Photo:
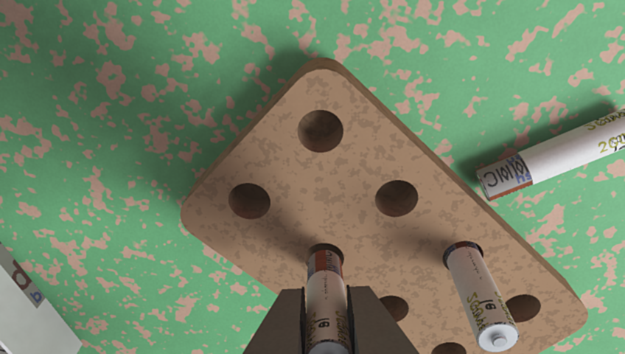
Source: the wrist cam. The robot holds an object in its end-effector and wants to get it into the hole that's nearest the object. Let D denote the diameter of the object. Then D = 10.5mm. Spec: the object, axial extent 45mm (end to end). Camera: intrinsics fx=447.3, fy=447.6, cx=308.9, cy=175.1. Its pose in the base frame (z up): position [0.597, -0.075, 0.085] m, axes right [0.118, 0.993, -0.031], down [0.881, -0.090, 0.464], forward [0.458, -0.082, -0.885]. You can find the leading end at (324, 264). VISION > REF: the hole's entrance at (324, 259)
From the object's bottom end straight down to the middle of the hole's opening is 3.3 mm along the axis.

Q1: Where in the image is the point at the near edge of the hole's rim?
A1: (324, 242)

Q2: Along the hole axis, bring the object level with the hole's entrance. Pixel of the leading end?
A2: (324, 258)

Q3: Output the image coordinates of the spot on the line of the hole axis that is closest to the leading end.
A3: (324, 265)

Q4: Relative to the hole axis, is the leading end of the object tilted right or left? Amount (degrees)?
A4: left, 1.2 degrees

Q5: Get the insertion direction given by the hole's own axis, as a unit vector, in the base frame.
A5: [0.00, 0.00, -1.00]

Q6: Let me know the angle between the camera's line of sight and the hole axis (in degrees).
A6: 38.2 degrees

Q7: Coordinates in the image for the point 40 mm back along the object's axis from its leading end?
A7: (328, 348)

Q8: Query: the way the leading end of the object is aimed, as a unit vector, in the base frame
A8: [0.19, -0.04, -0.98]

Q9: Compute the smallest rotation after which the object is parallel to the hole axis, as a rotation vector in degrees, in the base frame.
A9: [2, 11, 0]

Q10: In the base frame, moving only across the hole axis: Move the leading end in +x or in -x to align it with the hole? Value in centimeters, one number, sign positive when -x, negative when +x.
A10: -0.04

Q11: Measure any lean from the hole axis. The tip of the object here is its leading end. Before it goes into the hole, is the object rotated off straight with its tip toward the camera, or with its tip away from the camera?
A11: It's rotated with its tip away from the camera.

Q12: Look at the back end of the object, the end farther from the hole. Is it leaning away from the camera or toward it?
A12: Toward it

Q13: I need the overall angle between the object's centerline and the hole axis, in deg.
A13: 11.3 degrees
